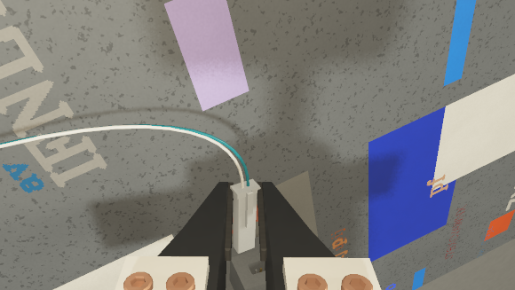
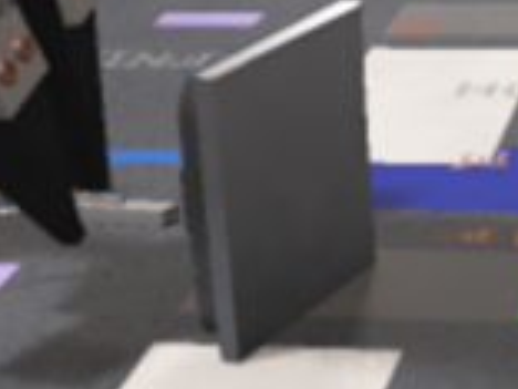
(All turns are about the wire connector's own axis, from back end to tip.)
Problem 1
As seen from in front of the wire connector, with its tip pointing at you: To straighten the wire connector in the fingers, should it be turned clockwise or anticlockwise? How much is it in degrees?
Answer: 29 degrees anticlockwise

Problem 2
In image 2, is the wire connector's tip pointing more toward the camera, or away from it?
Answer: toward

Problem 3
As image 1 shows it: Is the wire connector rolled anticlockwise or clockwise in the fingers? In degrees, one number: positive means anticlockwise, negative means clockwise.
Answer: +29

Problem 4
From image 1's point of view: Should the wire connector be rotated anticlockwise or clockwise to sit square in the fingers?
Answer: clockwise

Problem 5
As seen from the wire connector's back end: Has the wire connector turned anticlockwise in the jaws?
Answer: yes
